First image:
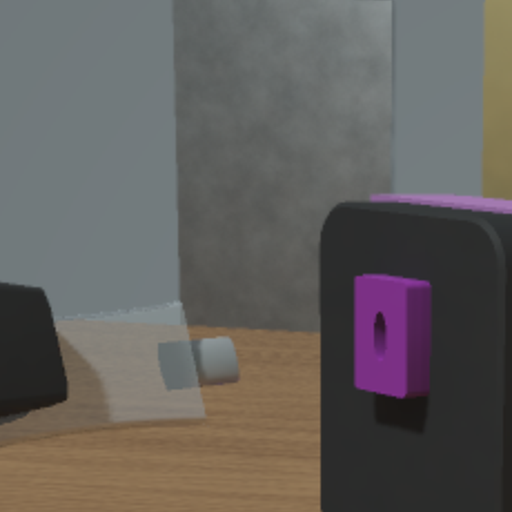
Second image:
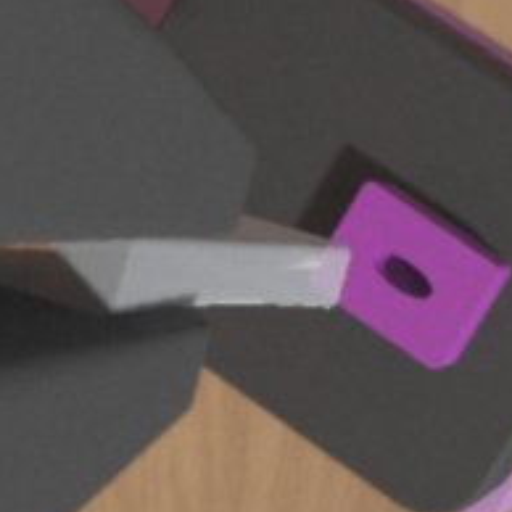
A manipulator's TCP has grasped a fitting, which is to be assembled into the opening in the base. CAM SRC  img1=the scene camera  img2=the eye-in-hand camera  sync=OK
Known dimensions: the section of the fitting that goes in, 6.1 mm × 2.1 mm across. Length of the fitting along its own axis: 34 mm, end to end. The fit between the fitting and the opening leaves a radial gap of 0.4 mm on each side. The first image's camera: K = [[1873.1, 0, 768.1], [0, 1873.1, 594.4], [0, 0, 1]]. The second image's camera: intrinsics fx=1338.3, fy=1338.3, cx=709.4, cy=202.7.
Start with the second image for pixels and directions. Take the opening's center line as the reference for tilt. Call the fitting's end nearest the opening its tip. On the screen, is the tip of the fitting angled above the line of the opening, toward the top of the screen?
No
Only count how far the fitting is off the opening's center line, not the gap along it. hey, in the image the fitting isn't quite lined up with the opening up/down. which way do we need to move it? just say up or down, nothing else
down
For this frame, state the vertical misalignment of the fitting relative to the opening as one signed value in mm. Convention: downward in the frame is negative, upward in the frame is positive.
+3.2 mm
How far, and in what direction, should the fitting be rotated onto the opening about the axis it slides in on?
18 degrees clockwise
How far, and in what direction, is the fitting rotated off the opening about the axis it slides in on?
18 degrees counterclockwise
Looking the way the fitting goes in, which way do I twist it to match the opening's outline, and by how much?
Clockwise, 18°
